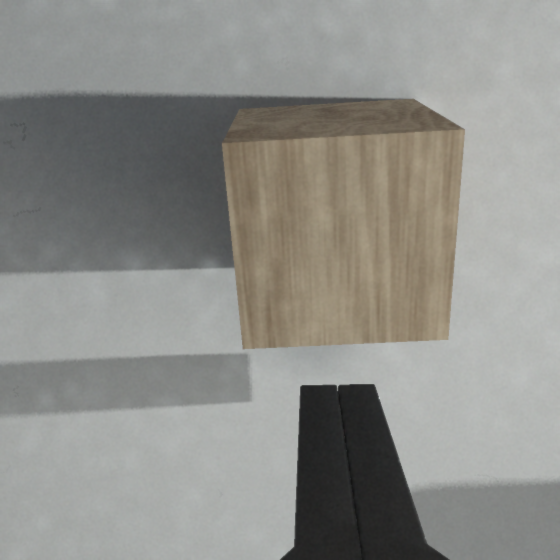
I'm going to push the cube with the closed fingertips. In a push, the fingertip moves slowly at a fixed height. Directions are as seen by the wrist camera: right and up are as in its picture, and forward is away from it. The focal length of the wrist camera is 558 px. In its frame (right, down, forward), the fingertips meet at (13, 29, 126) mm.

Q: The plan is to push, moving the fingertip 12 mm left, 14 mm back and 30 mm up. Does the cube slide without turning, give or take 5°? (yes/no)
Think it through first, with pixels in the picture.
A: The push goes from (337, 410) to (282, 276).
In the picture, it goes mostly up.
The center of mass is at (334, 214). Projected to the push's height, it's at (333, 210).
The push's line passes left of the center of mass.
Pushing up, left of the center of mass, turns it clockwise.
Answer: no
